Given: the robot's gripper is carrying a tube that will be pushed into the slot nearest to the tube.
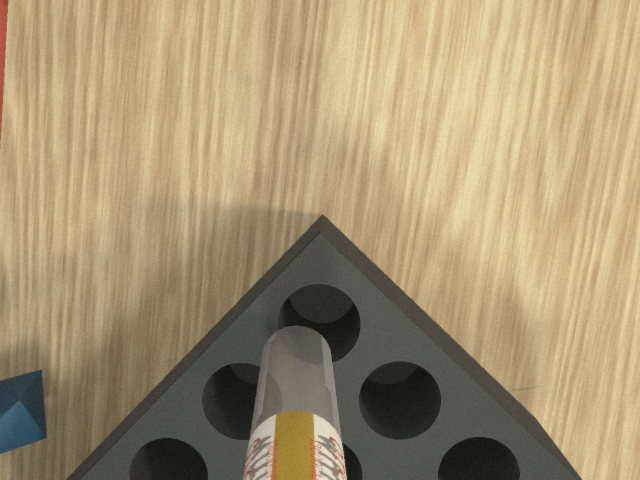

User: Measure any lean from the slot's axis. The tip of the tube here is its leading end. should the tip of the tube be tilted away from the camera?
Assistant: yes
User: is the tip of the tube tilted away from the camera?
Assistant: no
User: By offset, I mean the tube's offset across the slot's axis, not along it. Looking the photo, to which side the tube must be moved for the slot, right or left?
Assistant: Right
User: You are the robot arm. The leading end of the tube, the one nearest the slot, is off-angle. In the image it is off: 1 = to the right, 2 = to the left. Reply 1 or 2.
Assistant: 2
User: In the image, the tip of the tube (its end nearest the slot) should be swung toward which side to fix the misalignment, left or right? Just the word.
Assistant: right
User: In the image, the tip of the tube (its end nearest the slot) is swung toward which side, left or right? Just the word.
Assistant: left
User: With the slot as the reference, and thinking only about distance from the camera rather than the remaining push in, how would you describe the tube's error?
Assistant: Further from the camera than the target
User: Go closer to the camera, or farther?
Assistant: Closer.
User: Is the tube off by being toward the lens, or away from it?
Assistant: Away from the lens, 6.3 mm.
